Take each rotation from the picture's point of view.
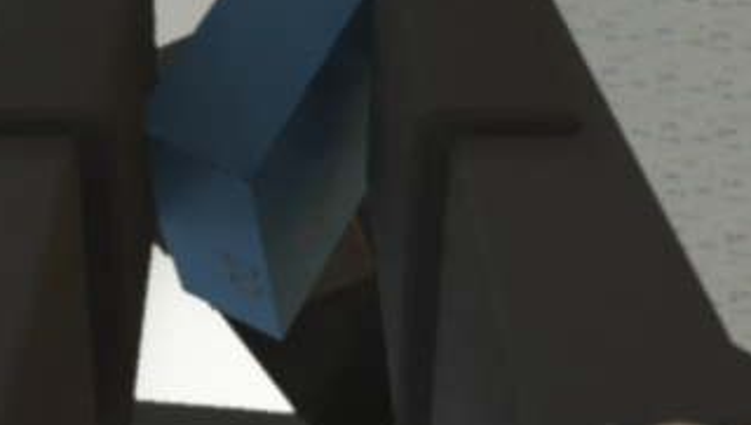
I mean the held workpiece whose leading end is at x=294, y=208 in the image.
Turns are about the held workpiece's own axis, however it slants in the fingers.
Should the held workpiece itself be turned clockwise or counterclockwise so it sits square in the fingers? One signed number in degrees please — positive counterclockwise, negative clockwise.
29

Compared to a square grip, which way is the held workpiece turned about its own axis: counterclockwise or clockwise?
clockwise
